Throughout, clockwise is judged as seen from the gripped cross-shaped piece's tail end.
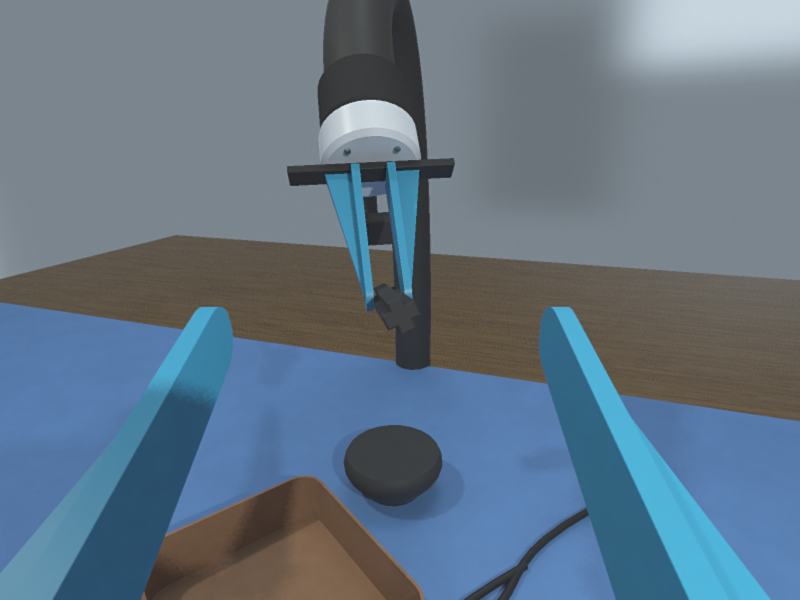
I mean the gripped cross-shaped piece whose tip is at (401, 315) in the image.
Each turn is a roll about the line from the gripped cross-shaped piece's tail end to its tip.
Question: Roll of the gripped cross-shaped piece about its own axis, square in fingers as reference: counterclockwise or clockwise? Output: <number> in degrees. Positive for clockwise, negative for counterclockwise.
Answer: 21.1
